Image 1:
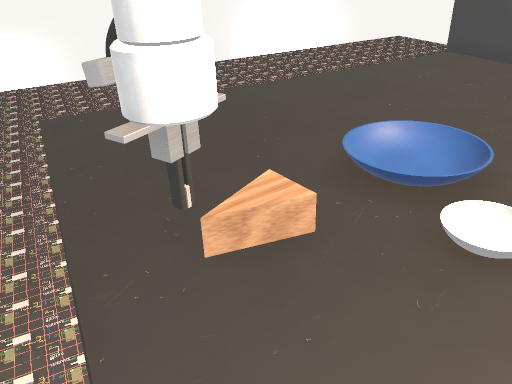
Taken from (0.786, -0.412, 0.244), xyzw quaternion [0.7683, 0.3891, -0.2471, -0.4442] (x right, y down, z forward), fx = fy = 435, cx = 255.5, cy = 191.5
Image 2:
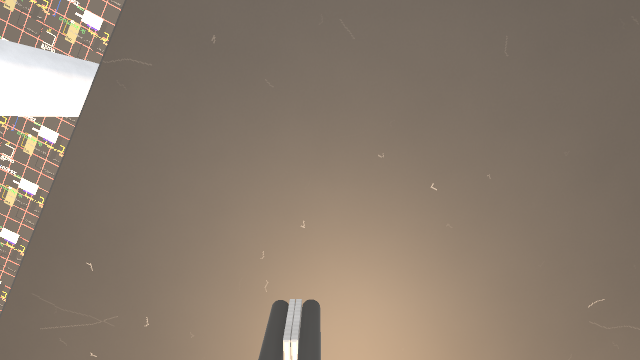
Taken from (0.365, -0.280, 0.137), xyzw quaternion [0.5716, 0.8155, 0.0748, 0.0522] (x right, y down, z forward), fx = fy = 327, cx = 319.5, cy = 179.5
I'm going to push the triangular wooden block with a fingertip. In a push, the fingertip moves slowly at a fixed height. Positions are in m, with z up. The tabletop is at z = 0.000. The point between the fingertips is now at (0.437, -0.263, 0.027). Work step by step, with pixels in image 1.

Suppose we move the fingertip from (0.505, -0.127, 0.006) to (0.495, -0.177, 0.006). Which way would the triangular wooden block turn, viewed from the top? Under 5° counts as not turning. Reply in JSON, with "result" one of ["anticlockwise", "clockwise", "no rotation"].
Center of mass: (264, 211)
Path: (331, 206) to (288, 217)
The line of the push goes through the center of mass.
That leaves almost no lever to turn it.
Answer: {"result": "no rotation"}
